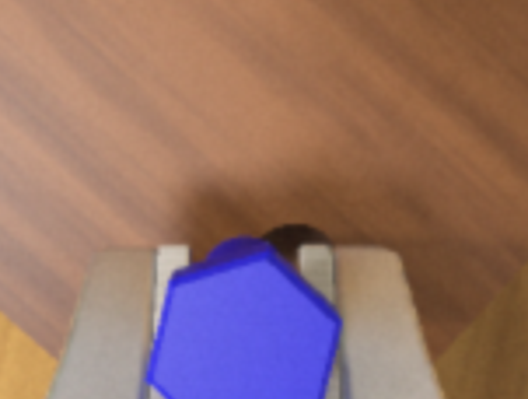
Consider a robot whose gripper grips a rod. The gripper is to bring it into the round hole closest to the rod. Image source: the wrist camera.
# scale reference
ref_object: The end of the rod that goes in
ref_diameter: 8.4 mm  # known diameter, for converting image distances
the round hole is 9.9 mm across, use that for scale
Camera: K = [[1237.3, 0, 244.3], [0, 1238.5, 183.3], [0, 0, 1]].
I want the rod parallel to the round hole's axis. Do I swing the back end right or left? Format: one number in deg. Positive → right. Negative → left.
+3
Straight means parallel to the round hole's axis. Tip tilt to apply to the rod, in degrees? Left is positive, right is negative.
+3°
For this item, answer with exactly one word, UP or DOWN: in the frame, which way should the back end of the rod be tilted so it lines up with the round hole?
DOWN
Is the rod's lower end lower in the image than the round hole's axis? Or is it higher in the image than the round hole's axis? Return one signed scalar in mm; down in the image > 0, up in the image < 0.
-0.3
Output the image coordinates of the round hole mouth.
(294, 271)
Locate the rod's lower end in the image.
(244, 280)
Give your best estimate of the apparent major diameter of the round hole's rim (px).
98 px
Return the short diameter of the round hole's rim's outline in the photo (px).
96 px
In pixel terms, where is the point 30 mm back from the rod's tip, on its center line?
(244, 332)
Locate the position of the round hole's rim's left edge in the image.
(246, 272)
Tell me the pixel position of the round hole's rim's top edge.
(295, 223)
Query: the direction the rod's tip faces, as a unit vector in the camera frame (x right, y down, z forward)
[0.00, -0.05, 1.00]
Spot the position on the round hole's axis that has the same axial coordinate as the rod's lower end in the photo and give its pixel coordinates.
(300, 282)
